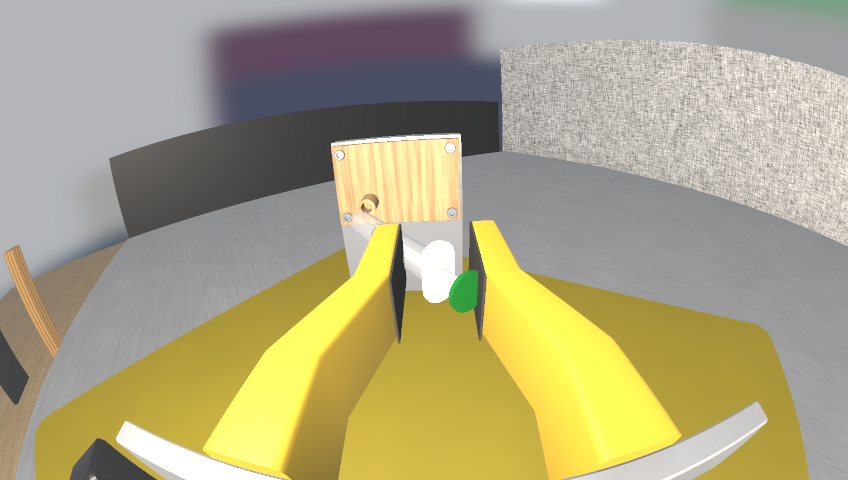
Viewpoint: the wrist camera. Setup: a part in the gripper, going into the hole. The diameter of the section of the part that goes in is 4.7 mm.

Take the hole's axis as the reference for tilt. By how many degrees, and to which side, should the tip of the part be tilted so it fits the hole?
34° to the right
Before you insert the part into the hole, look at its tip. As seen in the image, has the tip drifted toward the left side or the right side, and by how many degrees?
The left side, 34 degrees
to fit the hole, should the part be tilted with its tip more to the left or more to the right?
right
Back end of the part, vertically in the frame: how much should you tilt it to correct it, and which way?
3°, down
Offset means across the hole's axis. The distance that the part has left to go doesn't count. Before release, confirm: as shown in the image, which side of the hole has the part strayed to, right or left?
Left
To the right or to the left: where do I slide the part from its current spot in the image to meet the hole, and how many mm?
To the right, 1.6 mm
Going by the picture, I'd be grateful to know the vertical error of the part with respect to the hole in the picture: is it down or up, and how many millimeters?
Up, 2.8 mm
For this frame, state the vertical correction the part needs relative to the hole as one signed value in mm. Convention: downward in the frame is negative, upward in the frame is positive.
-2.8 mm
